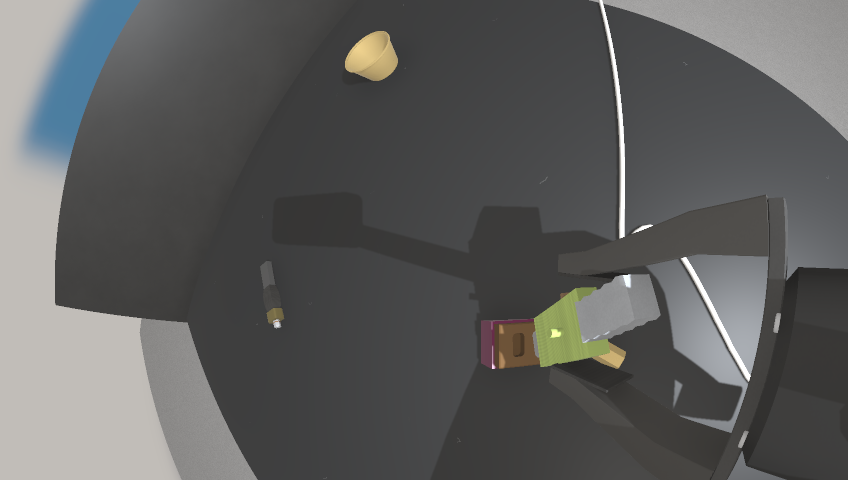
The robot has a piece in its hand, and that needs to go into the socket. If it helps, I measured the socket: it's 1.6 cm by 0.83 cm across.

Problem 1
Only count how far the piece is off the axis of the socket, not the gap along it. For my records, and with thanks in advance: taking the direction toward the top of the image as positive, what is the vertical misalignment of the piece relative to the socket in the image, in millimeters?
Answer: +3.3 mm
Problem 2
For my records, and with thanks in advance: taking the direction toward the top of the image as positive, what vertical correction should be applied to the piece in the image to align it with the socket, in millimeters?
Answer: -3.3 mm
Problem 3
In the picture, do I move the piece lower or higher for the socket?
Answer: Move it lower in the picture.
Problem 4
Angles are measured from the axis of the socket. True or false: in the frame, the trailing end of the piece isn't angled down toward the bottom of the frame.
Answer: True
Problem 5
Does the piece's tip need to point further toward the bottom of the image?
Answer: No
